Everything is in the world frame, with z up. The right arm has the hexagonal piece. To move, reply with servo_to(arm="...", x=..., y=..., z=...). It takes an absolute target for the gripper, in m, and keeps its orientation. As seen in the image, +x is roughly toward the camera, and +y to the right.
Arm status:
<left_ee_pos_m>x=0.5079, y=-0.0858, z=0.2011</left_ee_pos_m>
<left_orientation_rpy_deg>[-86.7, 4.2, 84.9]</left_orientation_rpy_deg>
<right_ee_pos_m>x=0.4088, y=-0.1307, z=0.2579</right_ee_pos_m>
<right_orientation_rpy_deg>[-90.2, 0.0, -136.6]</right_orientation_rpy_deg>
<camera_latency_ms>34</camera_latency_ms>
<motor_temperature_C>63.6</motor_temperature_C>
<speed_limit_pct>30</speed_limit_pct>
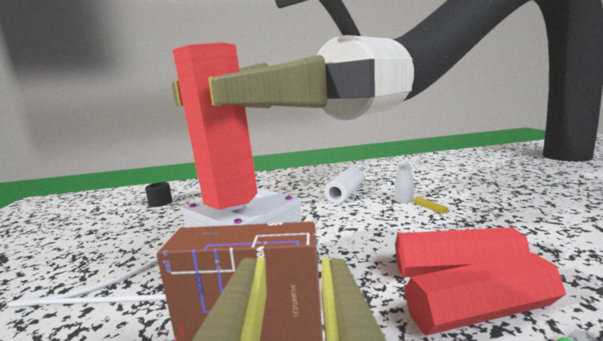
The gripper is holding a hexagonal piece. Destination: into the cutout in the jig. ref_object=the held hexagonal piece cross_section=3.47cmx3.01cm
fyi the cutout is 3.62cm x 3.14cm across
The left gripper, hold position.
servo_to(arm="left", x=0.5079, y=-0.0858, z=0.2011)
